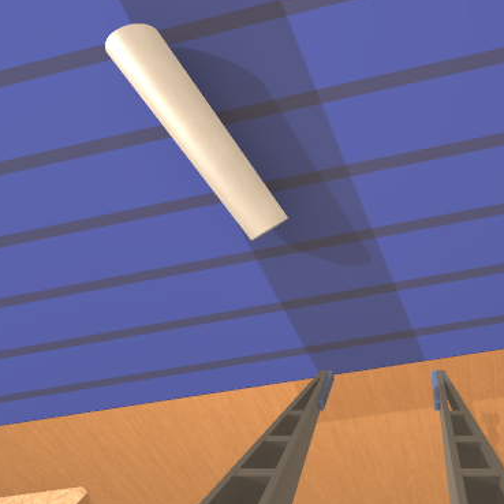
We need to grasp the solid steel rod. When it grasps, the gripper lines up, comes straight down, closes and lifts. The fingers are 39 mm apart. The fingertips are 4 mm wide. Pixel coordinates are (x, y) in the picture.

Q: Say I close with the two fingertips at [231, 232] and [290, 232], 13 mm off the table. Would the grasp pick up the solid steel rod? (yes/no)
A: no
